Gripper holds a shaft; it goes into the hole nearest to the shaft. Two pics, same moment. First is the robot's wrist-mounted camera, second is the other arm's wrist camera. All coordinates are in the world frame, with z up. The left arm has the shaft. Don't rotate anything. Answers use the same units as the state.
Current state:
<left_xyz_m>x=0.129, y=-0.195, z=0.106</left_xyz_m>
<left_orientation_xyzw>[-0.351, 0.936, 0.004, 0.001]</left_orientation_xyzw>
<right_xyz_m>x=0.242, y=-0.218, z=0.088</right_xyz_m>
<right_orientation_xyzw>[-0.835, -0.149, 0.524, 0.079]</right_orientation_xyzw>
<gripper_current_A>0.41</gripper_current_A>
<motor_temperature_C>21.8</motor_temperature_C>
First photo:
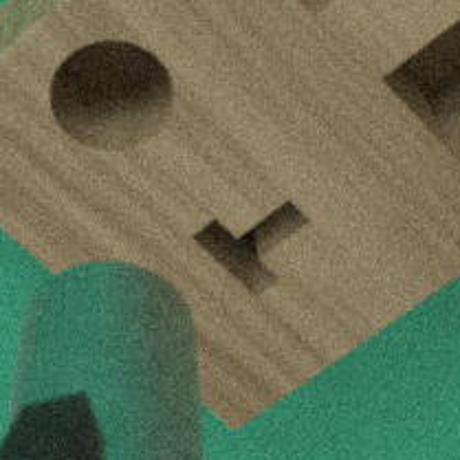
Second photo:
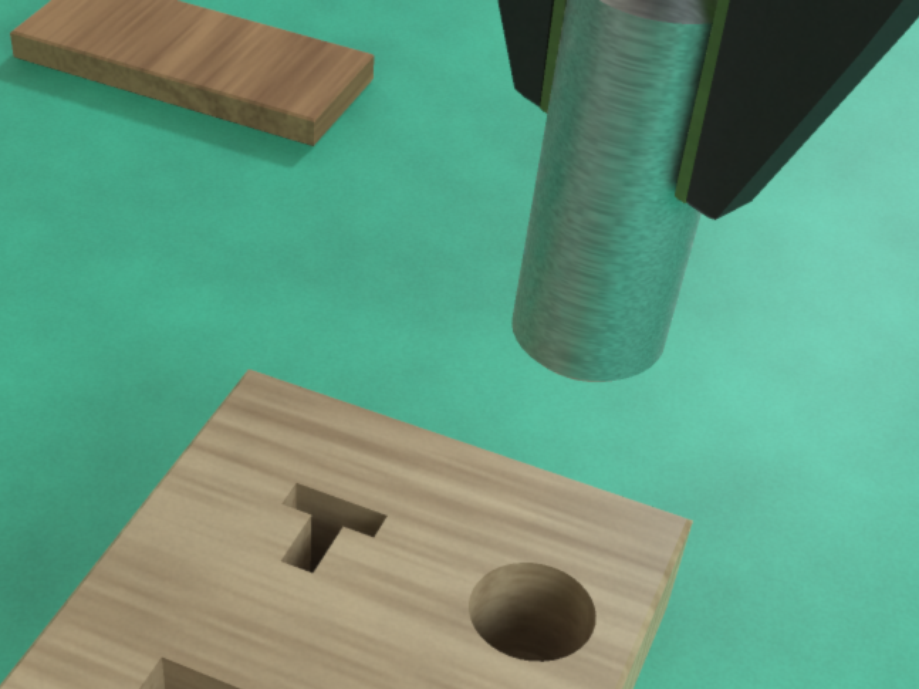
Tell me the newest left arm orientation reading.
[-0.351, 0.936, 0.004, 0.001]
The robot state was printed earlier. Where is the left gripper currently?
x=0.129, y=-0.195, z=0.106
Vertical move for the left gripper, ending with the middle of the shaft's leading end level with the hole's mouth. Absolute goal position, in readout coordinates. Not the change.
x=0.129, y=-0.195, z=0.052
